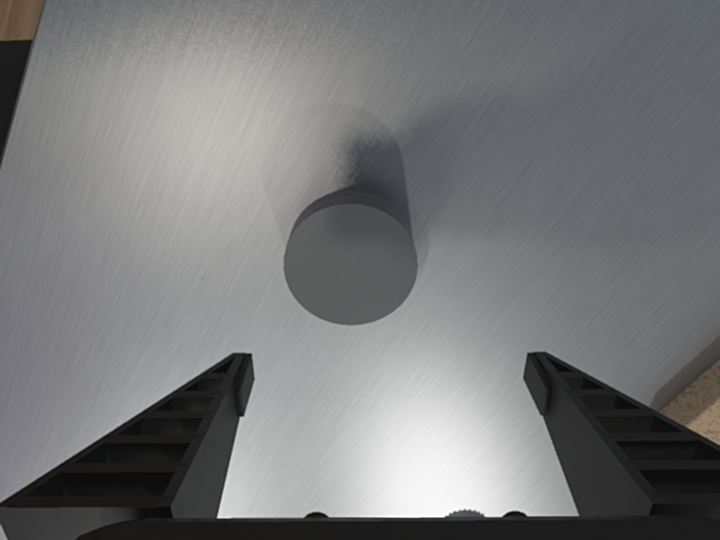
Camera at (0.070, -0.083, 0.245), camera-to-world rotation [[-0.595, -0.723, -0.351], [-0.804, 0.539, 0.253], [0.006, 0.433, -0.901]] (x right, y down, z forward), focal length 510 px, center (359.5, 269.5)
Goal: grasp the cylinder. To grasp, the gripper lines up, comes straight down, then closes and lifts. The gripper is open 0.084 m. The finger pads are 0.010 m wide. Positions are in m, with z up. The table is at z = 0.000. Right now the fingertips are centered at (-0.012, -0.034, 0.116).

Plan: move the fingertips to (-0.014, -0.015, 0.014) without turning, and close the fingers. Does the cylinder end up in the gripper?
Yes.

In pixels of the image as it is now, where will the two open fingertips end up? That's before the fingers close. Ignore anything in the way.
(264, 265) and (432, 265)

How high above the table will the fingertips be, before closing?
0.014 m

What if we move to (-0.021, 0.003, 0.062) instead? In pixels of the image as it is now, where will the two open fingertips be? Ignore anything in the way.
(225, 345) and (420, 345)

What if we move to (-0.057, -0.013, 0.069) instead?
(304, 393) and (498, 393)
